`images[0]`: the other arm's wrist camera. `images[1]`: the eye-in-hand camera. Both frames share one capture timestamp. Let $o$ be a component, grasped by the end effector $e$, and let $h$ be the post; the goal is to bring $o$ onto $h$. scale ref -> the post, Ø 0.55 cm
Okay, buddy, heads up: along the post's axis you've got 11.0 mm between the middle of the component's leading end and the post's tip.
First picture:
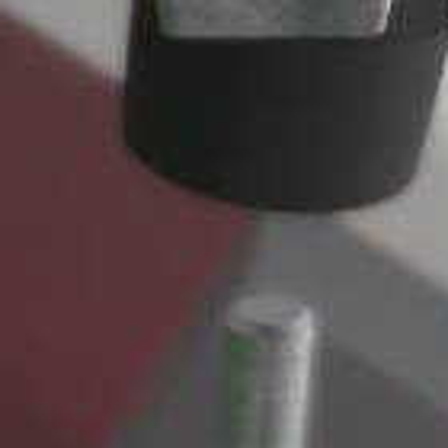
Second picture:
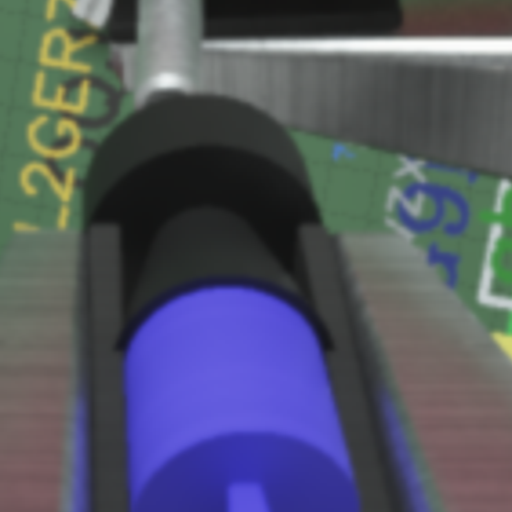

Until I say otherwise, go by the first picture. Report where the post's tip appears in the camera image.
[270, 308]
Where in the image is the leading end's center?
[268, 145]
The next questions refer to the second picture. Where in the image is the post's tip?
[168, 109]
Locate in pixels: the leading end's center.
[196, 196]
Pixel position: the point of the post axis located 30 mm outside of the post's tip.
[162, 352]
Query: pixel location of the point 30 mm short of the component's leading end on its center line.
[234, 447]
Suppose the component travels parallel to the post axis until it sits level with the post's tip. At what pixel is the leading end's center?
[195, 120]
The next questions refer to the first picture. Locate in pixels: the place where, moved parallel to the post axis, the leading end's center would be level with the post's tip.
[255, 324]
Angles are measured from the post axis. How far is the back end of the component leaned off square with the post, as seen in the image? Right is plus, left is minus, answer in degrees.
6.0°
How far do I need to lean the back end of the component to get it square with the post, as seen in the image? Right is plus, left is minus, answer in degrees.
-6.0°
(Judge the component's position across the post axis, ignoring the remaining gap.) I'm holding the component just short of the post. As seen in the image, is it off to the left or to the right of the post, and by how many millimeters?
To the left, 0.8 mm
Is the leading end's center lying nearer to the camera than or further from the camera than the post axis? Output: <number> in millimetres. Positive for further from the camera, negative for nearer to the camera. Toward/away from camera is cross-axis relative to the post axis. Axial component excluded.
-2.2
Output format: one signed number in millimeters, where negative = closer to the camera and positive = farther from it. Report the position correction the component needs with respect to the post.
2.2
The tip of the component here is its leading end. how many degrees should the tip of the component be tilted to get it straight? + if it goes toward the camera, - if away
+3.5°
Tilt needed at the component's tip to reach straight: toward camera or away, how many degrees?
Toward, 3.5°
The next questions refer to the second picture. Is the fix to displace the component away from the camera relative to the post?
No
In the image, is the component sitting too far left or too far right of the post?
Right
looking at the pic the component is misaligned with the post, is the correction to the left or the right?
to the left
